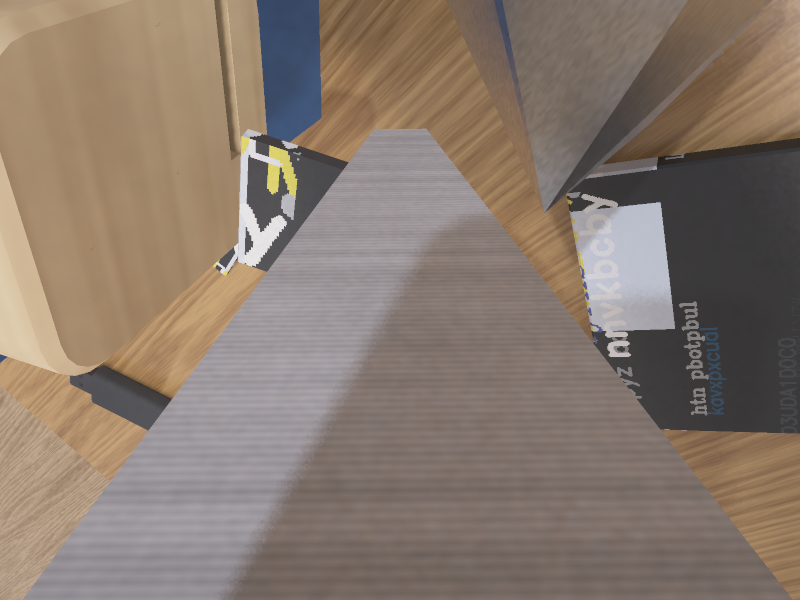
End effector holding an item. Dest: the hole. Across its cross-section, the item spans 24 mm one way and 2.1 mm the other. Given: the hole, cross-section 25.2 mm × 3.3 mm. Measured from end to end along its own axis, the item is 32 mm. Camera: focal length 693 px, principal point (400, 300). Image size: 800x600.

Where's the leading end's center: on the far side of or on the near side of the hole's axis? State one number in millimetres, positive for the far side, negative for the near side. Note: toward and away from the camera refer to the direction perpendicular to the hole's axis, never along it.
-5.2

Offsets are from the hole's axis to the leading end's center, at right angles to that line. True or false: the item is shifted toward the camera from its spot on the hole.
True

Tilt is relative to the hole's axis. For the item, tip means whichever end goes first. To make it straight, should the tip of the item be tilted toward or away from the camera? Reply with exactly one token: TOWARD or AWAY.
AWAY

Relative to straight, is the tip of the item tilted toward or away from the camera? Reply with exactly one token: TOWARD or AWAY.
TOWARD

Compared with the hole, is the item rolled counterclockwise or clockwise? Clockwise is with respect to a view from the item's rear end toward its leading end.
Counterclockwise

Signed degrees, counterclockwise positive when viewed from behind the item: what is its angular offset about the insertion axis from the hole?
+6.4
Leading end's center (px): (241, 199)
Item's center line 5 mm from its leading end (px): (272, 210)
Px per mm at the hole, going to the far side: 3.5
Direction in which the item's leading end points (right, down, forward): [-0.94, -0.33, 0.07]

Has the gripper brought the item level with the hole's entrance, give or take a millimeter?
No
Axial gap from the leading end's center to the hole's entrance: 8.4 mm
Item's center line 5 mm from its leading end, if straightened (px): (271, 206)
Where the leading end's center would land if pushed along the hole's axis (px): (194, 189)
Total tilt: 11.9 degrees
